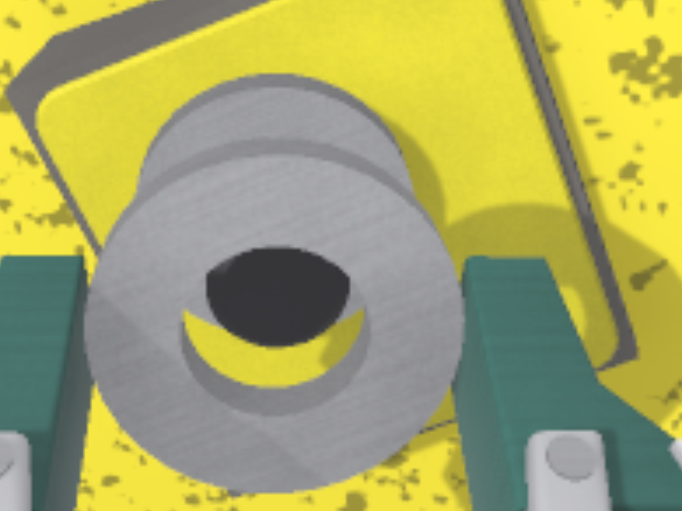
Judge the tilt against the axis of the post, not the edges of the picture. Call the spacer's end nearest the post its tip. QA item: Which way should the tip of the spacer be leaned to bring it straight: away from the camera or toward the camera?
The tip should be leaned 5° toward the camera.
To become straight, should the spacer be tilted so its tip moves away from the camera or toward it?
It should be tilted so its tip moves toward the camera.
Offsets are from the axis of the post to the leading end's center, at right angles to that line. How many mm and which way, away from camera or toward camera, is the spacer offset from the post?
8 mm toward the camera.
